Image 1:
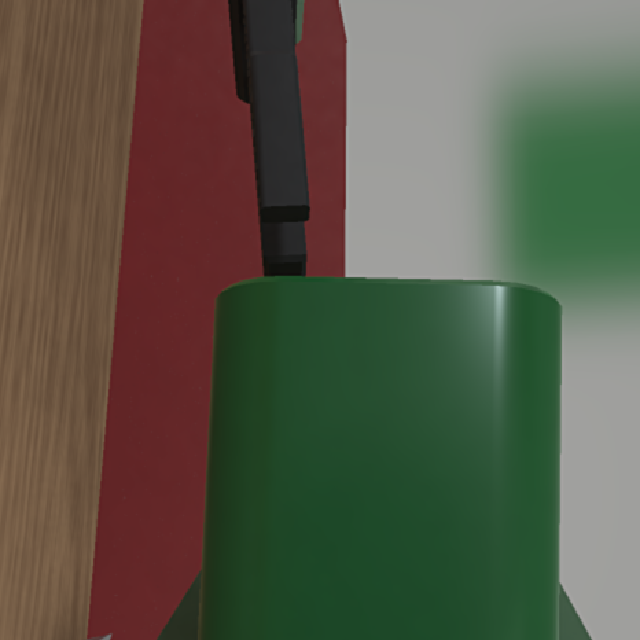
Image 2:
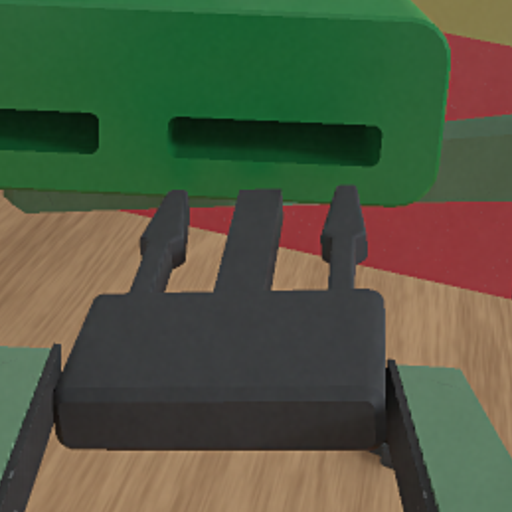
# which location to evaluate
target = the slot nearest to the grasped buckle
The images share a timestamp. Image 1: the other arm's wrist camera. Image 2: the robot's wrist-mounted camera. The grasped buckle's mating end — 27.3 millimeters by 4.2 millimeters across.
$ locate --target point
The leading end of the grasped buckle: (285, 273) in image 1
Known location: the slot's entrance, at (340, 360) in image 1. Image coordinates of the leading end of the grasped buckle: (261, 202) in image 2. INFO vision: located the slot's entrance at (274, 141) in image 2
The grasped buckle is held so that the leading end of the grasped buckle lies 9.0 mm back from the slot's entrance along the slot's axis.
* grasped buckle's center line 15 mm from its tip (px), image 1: (273, 137)
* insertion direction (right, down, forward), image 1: [-0.03, 0.99, -0.09]
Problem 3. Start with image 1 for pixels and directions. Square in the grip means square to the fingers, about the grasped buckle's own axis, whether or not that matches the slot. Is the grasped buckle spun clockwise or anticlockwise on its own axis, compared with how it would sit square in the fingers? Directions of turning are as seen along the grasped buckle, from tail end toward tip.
anticlockwise
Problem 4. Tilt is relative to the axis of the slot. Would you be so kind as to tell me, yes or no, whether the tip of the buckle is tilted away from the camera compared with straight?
No
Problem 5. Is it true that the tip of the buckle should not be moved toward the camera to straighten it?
Yes
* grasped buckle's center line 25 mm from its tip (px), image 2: (242, 294)
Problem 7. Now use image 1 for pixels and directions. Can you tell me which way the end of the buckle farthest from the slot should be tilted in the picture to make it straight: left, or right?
Right
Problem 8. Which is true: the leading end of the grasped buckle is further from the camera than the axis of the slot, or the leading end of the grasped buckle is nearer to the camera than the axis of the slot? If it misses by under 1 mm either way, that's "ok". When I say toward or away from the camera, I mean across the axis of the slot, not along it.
further
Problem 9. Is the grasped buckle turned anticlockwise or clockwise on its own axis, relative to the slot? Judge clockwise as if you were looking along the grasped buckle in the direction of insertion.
anticlockwise
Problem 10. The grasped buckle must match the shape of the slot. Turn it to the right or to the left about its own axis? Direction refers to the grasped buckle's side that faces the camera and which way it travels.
left
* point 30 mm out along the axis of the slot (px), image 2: (279, 207)
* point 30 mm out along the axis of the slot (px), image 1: (351, 64)
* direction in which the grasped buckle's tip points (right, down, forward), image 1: [0.10, 0.98, -0.19]
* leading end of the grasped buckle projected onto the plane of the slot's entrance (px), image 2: (261, 183)
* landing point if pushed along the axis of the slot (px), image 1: (281, 362)
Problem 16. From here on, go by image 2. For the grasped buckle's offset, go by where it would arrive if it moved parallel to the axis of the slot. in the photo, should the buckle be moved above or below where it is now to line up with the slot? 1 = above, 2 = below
1
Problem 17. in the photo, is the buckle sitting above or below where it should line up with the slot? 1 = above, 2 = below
2
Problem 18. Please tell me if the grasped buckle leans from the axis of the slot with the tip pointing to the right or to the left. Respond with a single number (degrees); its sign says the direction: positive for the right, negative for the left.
5
